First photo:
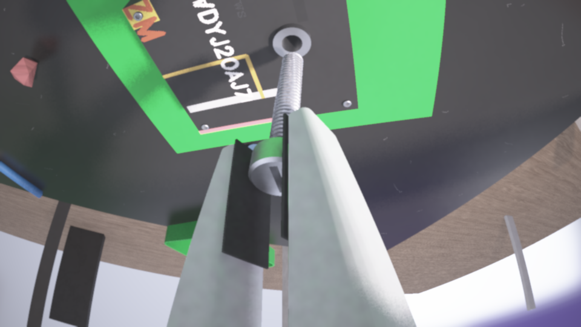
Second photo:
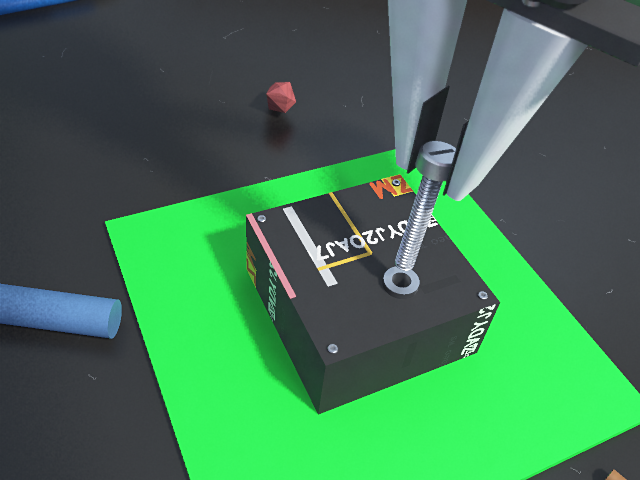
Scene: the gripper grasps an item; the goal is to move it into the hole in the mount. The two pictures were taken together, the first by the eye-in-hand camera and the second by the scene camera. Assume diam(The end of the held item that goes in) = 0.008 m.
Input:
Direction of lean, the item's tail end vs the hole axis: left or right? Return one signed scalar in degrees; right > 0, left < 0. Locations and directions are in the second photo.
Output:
3

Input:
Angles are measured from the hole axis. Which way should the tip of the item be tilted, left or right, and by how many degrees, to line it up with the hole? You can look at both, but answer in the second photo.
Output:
Right, 3 degrees

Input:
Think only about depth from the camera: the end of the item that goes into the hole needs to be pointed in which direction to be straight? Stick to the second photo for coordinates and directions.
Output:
Away from the camera

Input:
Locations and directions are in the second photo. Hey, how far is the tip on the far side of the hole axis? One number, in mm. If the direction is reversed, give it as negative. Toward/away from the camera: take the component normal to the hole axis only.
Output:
-0.6

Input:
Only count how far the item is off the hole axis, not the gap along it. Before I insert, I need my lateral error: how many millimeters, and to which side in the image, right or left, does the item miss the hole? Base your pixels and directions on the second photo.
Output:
0.7 mm, left

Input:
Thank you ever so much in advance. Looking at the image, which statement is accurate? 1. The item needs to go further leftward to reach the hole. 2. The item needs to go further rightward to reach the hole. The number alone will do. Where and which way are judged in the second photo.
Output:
2
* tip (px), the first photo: (292, 60)
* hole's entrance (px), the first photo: (292, 43)
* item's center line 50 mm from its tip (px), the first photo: (280, 162)
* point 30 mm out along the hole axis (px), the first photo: (292, 93)
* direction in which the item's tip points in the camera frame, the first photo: [0.07, -0.76, 0.65]
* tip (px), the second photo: (403, 264)
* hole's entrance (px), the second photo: (401, 279)
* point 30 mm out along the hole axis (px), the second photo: (414, 230)
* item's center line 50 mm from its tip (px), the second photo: (437, 165)
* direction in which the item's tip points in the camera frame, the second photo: [-0.15, 0.73, 0.66]
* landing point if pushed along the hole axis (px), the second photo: (399, 280)
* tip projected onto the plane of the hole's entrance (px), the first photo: (292, 45)

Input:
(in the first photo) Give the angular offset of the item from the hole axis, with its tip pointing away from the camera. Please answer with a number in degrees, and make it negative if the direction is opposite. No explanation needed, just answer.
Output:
6
